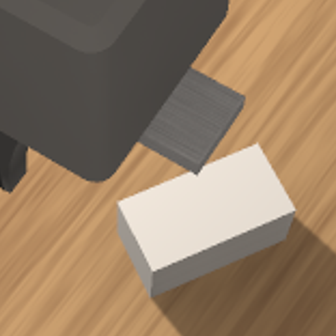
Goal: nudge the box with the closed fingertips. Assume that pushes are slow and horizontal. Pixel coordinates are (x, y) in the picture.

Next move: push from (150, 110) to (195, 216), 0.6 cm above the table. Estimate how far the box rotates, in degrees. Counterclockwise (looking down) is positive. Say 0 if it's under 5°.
0
